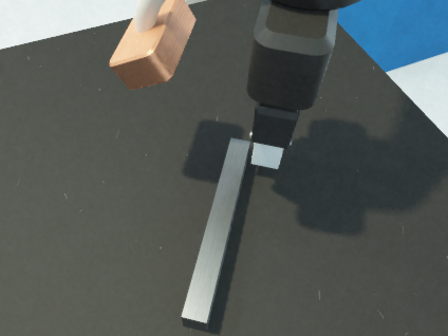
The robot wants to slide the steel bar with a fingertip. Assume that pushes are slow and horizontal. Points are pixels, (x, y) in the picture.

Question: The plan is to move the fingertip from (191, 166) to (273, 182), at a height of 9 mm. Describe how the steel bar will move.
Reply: It slides, and turns clockwise by about 35° (seen from above).
